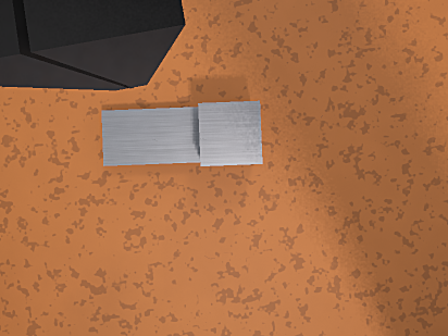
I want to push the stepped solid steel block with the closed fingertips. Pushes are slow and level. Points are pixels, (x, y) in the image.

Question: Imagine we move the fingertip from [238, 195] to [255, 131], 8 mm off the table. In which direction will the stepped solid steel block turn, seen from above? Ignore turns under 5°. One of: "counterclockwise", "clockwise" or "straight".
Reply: counterclockwise
